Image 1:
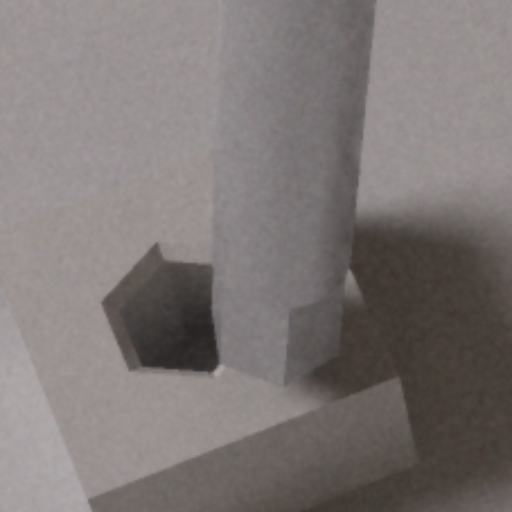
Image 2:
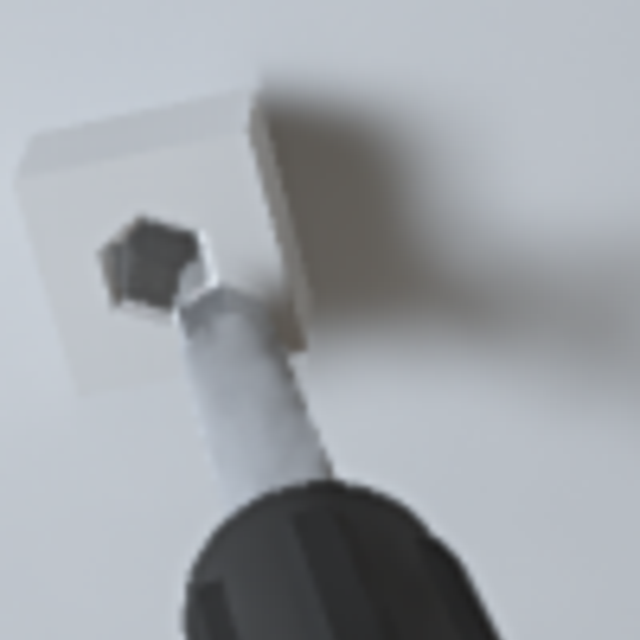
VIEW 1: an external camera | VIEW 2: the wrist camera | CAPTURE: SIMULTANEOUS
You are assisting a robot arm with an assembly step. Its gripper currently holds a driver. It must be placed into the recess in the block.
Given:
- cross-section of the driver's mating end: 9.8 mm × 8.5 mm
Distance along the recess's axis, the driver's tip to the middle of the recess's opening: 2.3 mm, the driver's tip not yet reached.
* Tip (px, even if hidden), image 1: (274, 336)
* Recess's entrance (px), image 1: (186, 309)
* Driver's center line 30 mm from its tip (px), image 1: (293, 63)
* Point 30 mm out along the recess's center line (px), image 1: (111, 74)
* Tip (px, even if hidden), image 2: (220, 327)
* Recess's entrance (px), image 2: (158, 270)
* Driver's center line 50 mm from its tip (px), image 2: (296, 543)
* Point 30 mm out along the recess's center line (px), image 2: (125, 406)
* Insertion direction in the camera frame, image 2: [0.00, -0.32, 0.95]
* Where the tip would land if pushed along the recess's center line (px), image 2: (222, 317)
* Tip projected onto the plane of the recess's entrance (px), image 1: (279, 352)

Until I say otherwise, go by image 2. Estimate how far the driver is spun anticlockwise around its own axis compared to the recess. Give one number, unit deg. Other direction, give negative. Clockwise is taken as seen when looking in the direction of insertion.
-13

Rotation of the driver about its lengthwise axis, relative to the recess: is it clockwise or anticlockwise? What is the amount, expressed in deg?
Clockwise, 13°

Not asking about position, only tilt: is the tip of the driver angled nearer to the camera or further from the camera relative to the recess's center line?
Further

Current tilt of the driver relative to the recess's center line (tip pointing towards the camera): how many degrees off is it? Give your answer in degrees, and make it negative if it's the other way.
-7

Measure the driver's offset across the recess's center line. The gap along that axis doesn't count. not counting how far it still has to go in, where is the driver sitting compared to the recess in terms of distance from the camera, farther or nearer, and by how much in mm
farther, 4 mm

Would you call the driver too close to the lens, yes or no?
No

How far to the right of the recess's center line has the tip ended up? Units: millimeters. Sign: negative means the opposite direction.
7

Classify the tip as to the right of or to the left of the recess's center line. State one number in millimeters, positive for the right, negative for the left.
7

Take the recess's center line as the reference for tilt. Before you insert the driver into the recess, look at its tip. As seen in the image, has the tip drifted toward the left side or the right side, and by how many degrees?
The left side, 10 degrees
